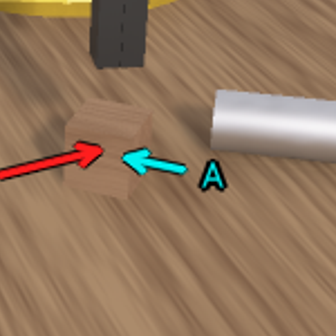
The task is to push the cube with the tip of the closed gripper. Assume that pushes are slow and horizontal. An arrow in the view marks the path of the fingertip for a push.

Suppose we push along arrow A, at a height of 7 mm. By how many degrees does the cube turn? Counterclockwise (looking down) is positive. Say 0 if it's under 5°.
33
